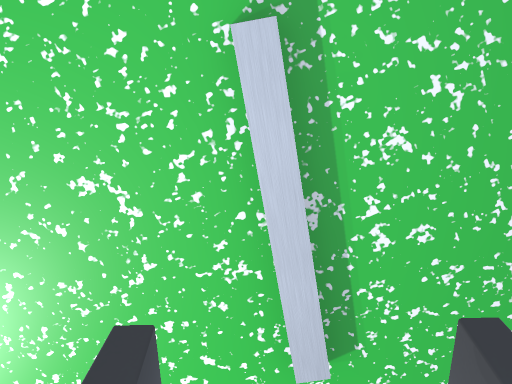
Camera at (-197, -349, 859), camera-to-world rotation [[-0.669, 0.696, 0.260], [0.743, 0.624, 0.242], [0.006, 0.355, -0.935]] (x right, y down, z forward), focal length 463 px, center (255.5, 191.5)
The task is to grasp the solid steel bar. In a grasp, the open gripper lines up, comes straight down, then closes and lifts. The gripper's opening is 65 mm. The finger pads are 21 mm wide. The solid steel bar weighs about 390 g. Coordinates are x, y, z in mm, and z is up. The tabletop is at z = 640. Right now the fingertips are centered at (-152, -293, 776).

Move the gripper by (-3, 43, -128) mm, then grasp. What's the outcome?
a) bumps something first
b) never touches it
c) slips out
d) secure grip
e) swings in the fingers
a
